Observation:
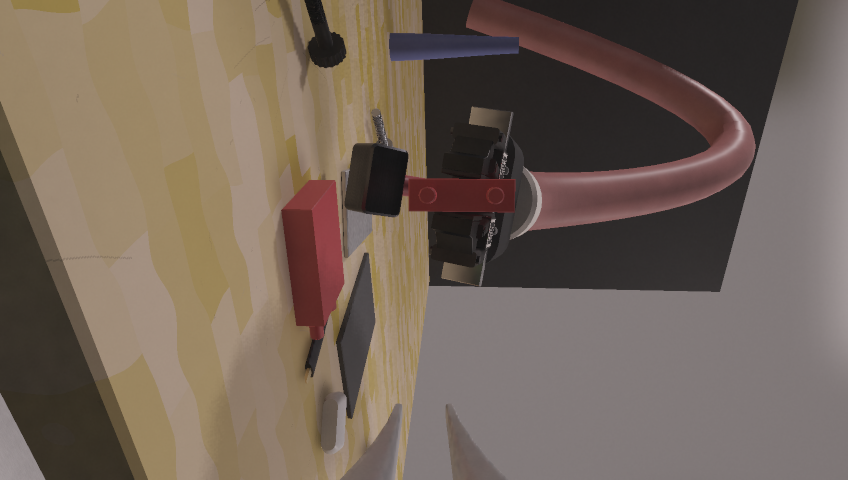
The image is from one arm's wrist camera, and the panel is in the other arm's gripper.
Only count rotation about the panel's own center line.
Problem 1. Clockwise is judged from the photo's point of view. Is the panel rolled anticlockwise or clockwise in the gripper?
anticlockwise

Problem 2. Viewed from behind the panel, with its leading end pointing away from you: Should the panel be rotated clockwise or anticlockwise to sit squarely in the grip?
anticlockwise
